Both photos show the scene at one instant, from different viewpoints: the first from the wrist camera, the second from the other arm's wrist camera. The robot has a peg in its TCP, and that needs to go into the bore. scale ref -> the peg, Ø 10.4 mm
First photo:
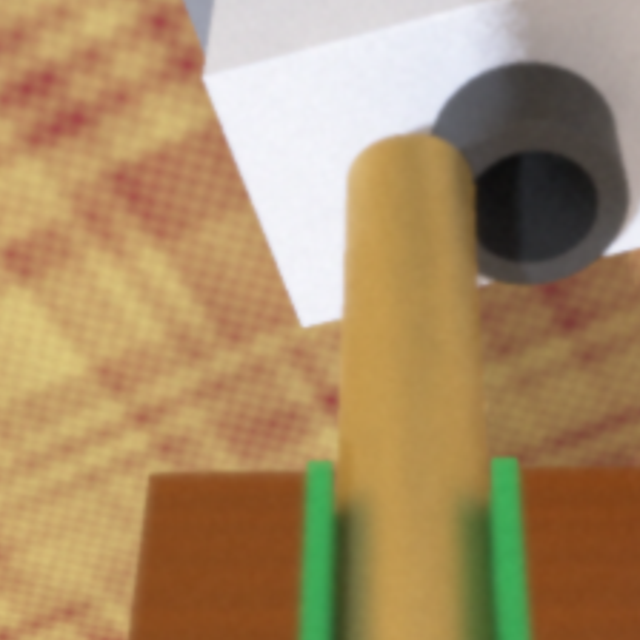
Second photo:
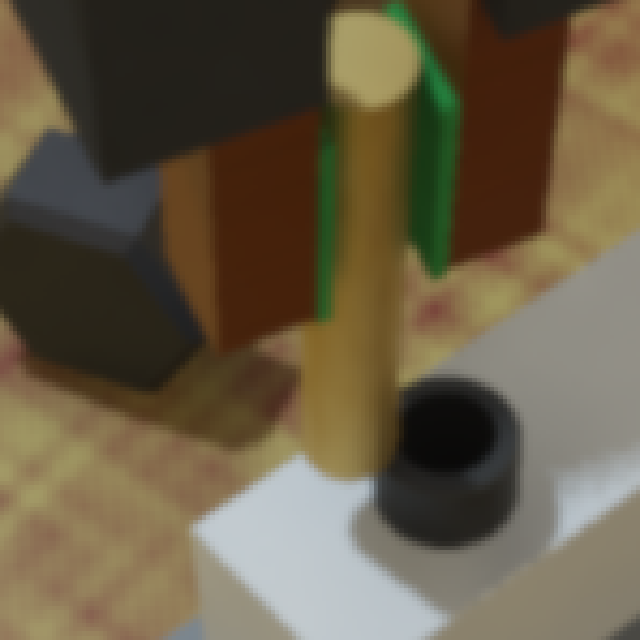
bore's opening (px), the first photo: (531, 208)
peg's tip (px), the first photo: (408, 184)
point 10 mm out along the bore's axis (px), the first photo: (541, 276)
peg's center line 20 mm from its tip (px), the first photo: (410, 352)
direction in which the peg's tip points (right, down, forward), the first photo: [0.01, -0.74, 0.68]
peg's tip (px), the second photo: (348, 440)
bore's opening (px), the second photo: (446, 433)
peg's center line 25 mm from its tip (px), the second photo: (351, 312)
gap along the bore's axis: 0.7 mm
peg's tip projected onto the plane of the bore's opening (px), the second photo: (348, 444)
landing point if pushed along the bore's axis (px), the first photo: (408, 179)
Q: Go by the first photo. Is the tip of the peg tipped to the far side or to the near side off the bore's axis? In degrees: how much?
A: 6.4° to the near side
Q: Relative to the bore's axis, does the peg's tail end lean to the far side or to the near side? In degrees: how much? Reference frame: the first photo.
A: 6.4° to the far side
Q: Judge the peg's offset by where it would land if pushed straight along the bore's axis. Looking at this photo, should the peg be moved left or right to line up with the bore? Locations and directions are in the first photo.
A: It should be moved right.
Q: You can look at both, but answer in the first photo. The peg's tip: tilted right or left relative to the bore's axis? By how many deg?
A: 1.3° right
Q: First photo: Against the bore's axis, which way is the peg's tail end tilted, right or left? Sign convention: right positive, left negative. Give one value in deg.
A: -1.3
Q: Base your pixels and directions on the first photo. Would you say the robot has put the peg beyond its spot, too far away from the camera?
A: No
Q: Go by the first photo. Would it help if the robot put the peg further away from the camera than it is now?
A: Yes
